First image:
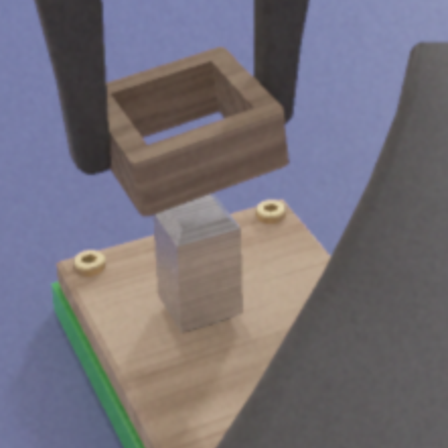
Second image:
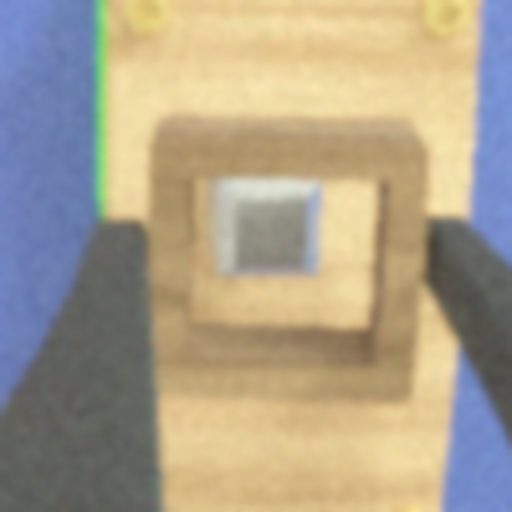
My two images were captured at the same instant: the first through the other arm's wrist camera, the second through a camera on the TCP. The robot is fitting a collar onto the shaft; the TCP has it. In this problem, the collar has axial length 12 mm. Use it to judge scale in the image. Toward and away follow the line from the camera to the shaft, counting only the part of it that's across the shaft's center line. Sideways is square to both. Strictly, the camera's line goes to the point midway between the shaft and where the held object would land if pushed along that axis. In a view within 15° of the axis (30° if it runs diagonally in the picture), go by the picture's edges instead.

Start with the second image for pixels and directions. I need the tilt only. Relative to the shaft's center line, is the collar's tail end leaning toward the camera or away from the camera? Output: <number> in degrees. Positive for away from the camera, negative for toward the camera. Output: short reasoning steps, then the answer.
Leading end at [283, 240]
10 mm back along its center line: [285, 269]
If it were straight, that would be at [295, 270]
The difference has a component of 3.7 px toward the camera
At about 8.82 px/mm, that's 3.7 / 8.82 = 0.4 mm
Its tail end leans asin(0.4 / 10) = 2° that way, so its leading end points away from the camera
=> -2
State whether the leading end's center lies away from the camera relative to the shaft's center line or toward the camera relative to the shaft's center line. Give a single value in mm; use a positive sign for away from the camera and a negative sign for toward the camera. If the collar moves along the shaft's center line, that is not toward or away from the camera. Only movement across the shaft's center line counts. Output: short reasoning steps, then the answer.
The second image: leading end at [283, 240], shaft at [271, 233]
The first image: leading end at [189, 154], shaft at [196, 210]
Let g be the gap along the axis, d the offset away from the second image's camera, and s the offset to the right in the second image
s ≈ 1.1 mm
In the second image it looks 1.3 mm out along the axis: 0.32 g + 0.95 d - 0.01 s = 1.3
In the first image it looks 10.5 mm out along the axis: 0.83 g - 0.41 d + 0.37 s = 10.5
Solving: g = 11.0 mm, d = -2.3 mm
=> -2.3
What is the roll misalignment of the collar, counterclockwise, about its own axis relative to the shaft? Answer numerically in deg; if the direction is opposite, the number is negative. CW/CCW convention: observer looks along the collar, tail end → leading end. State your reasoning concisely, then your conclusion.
Across its leading end, its midline runs from [155, 237] to [410, 243]
Matched to the shaft, that would run from [155, 237] to [410, 243]
So it's rolled about 0°
=> 0
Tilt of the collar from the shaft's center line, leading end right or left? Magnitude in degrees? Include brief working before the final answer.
Leading end at [283, 240]
10 mm back along its center line: [285, 269]
If it were straight, that would be at [295, 270]
The difference has a component of 8.9 px left
At about 9.44 px/mm, that's 8.9 / 9.44 = 0.9 mm
Its tail end leans asin(0.9 / 10) = 5° that way, so its leading end points right
=> 5 degrees right
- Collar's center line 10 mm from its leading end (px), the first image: [182, 108]
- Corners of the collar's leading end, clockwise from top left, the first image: [91, 143], [230, 96], [292, 165], [142, 220]
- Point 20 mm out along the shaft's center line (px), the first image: [192, 118]
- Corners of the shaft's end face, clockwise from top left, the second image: [236, 198], [308, 198], [305, 266], [234, 267]
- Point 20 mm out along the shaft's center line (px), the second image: [292, 289]
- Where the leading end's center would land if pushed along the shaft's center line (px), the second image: [272, 212]
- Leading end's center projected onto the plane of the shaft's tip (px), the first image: [191, 203]
